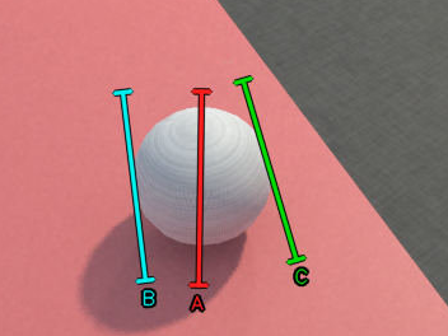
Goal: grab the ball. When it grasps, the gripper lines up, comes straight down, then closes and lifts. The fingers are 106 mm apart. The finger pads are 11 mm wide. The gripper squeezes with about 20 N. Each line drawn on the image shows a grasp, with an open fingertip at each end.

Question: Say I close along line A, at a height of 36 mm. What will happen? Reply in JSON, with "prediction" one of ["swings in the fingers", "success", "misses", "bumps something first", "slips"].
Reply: {"prediction": "success"}
